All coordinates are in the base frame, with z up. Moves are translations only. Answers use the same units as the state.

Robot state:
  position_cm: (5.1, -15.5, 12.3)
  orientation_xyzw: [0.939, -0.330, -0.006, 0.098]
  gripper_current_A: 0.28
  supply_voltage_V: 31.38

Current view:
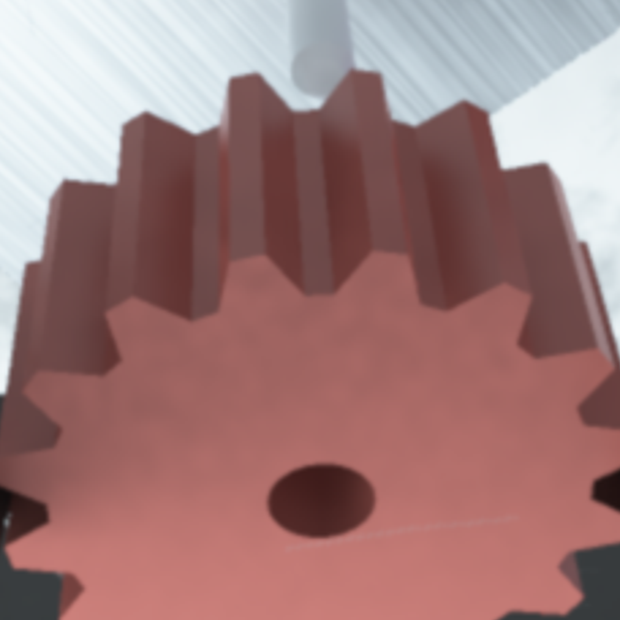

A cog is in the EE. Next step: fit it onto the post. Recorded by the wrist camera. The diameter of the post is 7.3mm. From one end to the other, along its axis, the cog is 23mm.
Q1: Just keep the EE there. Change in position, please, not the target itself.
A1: (0.0, 0.0, 0.0)

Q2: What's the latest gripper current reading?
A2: 0.28 A
